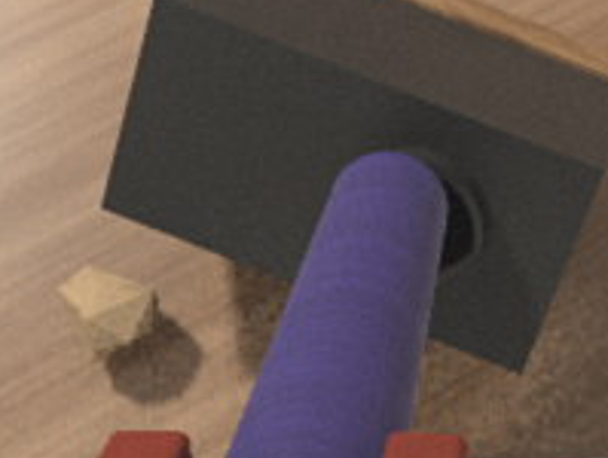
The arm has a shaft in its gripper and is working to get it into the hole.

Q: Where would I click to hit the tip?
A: [389, 206]
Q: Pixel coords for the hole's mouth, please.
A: [408, 230]
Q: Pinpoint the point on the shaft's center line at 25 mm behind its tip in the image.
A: [368, 278]
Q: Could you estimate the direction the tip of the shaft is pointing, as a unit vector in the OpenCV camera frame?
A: [-0.01, -0.34, 0.94]
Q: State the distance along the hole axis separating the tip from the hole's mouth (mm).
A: 6.0
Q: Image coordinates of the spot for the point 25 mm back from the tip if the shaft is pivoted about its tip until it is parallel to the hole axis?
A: [341, 274]
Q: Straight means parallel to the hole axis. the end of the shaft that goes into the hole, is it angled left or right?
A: left
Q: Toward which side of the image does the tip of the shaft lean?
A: Left
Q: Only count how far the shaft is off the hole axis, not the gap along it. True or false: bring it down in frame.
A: True
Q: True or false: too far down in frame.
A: False
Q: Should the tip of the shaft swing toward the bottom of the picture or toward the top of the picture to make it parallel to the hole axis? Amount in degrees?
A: 1° down
